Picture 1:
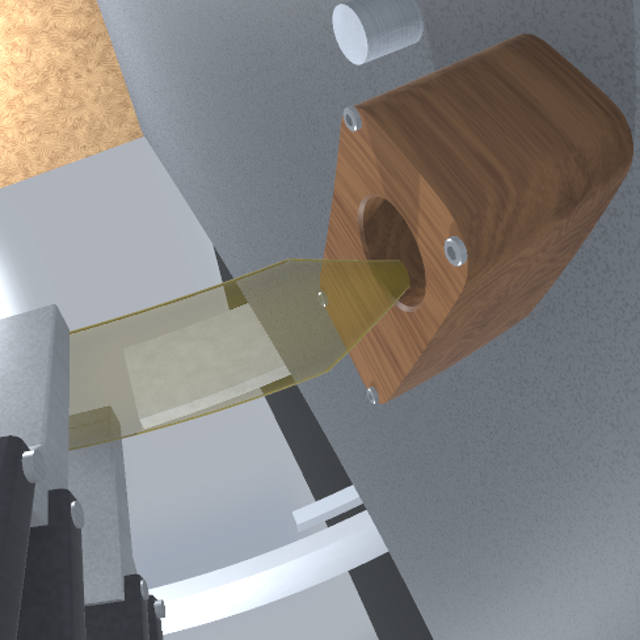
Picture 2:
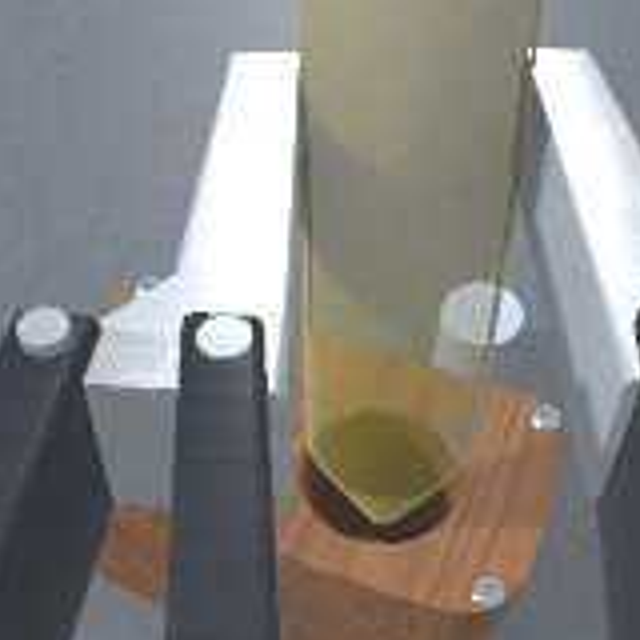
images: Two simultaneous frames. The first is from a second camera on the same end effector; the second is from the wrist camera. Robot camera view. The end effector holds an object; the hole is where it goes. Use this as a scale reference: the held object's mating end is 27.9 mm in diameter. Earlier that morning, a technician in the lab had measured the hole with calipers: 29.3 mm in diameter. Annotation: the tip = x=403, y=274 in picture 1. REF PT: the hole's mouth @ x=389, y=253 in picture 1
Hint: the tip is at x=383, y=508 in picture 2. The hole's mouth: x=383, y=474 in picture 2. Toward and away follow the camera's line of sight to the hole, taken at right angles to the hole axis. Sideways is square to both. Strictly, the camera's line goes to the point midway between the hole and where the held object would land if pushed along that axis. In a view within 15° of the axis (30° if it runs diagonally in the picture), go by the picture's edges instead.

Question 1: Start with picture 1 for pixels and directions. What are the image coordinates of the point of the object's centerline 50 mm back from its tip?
x=203, y=353
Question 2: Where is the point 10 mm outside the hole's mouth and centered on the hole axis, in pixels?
x=356, y=270
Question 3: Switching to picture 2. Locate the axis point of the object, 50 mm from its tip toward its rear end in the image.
x=399, y=330
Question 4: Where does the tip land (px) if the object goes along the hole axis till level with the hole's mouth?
x=382, y=511
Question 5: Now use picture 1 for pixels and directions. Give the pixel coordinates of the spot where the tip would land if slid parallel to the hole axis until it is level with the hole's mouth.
x=407, y=271
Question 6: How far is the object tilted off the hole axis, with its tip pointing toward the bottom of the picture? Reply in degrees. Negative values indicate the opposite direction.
2
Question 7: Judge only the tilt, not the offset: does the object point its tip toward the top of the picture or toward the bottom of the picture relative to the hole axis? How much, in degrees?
Down, 2°
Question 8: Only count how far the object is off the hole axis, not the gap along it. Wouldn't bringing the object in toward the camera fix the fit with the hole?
No
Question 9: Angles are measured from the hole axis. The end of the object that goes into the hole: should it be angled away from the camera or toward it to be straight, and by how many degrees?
Away from the camera, 5°
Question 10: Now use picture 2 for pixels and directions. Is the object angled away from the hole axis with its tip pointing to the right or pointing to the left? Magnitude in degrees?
Right, 3°
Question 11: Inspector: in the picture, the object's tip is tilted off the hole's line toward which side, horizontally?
Right
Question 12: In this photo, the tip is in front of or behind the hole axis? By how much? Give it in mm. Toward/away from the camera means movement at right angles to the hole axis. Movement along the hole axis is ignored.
In front, 7.9 mm
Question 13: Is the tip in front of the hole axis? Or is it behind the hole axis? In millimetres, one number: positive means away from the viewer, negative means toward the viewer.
-7.9
